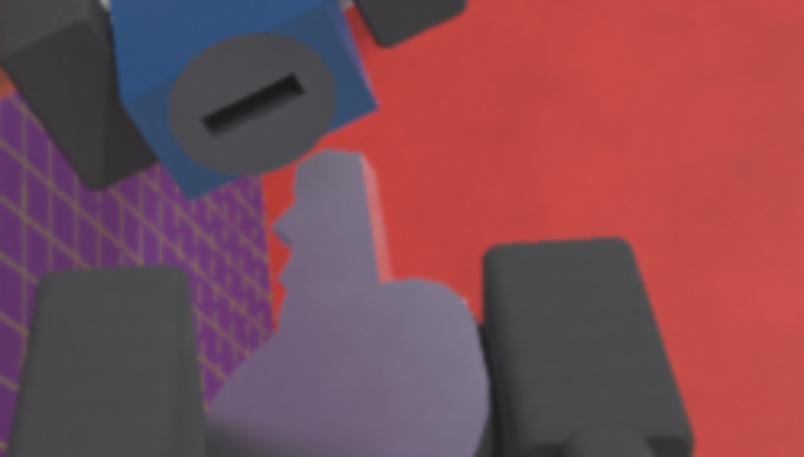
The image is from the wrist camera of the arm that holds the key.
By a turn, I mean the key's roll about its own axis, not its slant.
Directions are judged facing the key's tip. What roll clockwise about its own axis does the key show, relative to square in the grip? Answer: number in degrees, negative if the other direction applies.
+28
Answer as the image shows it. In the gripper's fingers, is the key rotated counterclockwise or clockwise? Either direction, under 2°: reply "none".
Counterclockwise
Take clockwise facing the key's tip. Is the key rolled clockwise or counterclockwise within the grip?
Clockwise
